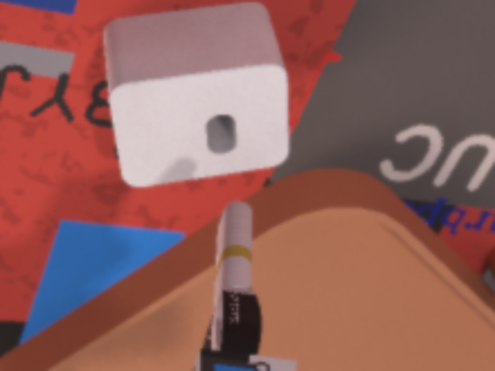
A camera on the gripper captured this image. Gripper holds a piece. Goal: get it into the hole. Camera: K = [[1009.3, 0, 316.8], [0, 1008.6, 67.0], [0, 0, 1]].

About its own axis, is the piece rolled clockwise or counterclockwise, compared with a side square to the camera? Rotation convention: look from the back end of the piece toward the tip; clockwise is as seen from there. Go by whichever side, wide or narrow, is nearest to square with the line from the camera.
Clockwise
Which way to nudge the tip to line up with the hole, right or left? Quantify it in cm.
0.1 cm right
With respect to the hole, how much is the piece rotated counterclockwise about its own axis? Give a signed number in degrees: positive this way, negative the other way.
-16
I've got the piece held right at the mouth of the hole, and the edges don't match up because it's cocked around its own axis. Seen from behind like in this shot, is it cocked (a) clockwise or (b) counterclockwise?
a
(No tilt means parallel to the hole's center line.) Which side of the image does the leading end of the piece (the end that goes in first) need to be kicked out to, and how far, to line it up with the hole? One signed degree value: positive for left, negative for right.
10°
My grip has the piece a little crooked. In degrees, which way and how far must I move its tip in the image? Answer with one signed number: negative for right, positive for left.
10°
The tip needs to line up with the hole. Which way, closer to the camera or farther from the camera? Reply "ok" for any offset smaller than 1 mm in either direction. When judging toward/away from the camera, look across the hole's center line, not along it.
Farther
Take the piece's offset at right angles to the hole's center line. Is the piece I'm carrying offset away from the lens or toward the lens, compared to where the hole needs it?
It's offset toward the lens.
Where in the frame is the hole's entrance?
(221, 134)
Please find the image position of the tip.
(235, 219)
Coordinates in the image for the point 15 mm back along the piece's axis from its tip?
(232, 288)
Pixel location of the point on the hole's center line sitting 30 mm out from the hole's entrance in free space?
(246, 249)
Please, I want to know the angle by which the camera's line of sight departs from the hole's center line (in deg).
43
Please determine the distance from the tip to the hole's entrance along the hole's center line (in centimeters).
2.7
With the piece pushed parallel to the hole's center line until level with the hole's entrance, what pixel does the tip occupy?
(213, 115)
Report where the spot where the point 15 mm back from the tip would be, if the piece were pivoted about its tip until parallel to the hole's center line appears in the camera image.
(249, 287)
